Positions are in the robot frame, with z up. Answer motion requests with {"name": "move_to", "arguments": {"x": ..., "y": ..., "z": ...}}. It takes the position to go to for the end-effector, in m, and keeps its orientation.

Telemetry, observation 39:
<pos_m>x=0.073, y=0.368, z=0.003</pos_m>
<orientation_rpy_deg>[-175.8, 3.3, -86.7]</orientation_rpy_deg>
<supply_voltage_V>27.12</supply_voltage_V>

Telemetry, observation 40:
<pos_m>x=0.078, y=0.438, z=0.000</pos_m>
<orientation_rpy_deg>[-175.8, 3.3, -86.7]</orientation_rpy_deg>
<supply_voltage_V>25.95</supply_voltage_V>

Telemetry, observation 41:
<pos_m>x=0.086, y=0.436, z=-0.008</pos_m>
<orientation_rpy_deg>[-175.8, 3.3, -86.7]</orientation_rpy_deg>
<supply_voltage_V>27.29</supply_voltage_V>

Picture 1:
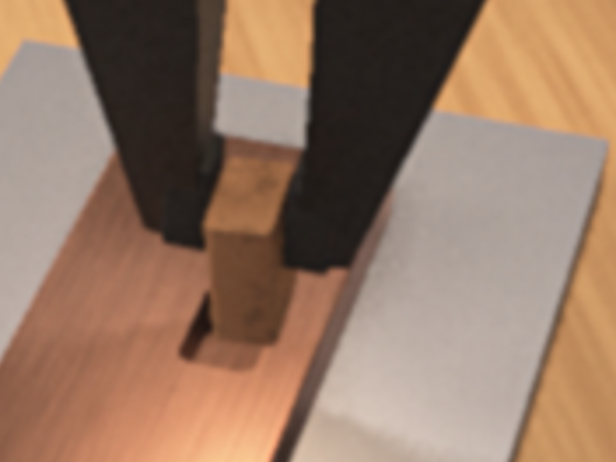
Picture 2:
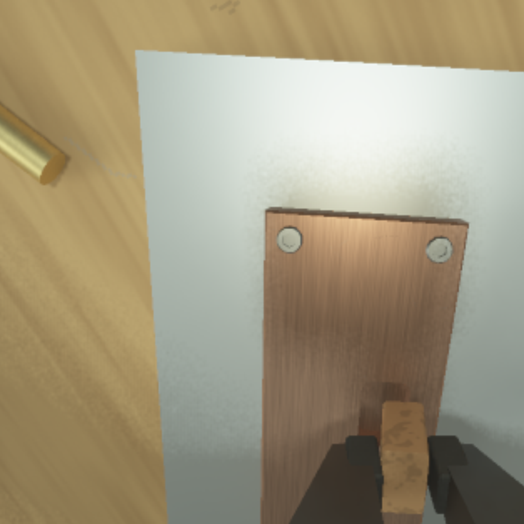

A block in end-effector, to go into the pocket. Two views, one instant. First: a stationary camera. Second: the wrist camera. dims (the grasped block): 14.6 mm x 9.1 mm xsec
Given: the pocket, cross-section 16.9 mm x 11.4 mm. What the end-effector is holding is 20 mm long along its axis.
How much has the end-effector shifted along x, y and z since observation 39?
x=0.013, y=0.068, z=-0.011

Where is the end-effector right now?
x=0.086, y=0.436, z=-0.008
